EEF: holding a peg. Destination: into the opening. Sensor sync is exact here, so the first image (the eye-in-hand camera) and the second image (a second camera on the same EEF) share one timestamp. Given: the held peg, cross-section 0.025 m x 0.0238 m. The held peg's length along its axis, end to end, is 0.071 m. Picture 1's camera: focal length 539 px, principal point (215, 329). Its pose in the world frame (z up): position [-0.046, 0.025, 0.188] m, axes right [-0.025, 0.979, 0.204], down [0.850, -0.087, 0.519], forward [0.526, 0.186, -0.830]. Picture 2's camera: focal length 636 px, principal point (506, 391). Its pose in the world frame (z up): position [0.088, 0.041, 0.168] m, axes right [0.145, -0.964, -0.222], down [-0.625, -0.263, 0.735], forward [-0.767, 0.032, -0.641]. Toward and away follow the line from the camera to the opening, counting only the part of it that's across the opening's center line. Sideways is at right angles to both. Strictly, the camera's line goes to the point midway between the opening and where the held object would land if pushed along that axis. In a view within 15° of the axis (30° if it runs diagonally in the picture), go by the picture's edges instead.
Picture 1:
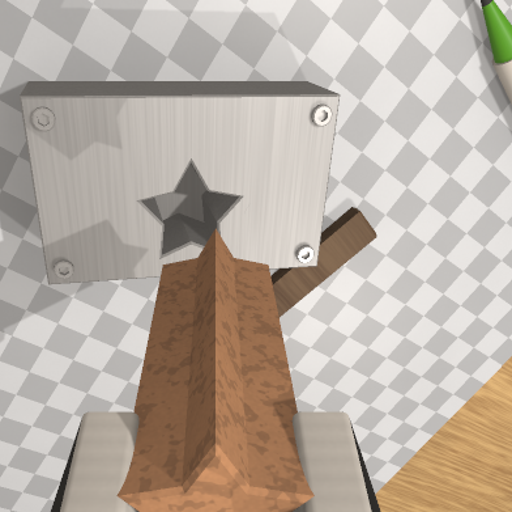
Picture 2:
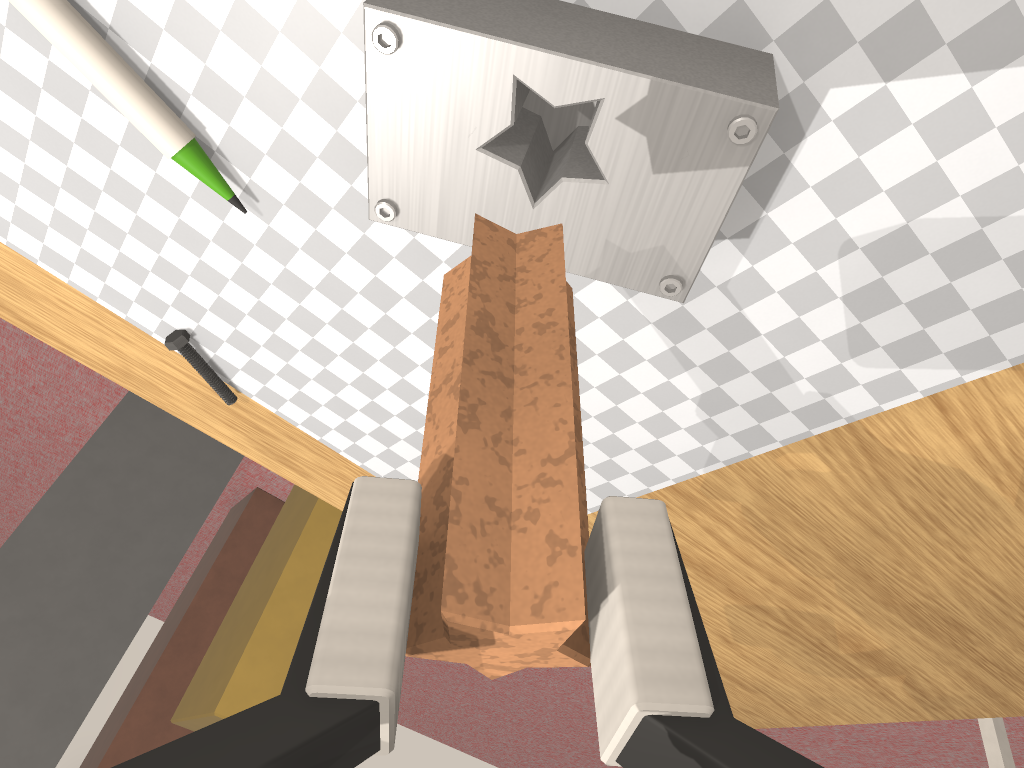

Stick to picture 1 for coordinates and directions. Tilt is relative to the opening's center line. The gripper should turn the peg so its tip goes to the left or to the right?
So the tip goes to the left.

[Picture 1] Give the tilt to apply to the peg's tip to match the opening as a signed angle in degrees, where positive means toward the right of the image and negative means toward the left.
-10.6°

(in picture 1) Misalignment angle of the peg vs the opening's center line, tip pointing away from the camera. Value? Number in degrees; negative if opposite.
+5.1

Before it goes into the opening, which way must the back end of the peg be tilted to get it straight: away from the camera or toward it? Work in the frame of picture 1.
The back end must be tilted 5.1° away from the camera.

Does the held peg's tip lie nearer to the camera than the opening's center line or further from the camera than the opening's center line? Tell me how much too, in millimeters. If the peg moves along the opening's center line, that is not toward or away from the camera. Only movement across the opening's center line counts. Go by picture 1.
nearer, 0.6 mm

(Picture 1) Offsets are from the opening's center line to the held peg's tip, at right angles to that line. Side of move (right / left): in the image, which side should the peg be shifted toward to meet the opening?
Right

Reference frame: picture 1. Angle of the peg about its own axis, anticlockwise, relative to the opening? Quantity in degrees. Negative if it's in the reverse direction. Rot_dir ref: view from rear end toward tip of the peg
+1.4

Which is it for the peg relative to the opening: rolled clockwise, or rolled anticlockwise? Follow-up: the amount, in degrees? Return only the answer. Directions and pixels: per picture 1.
anticlockwise, 1.4°

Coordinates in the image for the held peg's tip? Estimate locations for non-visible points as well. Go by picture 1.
(215, 278)

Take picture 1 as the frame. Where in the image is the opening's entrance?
(191, 215)

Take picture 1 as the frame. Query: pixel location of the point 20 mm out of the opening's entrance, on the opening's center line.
(203, 240)

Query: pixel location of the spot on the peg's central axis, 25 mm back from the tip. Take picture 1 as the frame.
(215, 333)

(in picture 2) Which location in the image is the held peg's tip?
(511, 263)

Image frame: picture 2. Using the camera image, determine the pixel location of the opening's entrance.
(546, 146)

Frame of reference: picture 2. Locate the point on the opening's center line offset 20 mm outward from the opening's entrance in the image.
(529, 192)

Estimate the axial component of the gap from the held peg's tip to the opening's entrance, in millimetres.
44.3 mm

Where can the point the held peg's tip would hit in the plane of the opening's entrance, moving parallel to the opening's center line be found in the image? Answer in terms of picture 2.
(552, 147)

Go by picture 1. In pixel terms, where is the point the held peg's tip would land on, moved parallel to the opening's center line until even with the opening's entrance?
(186, 215)
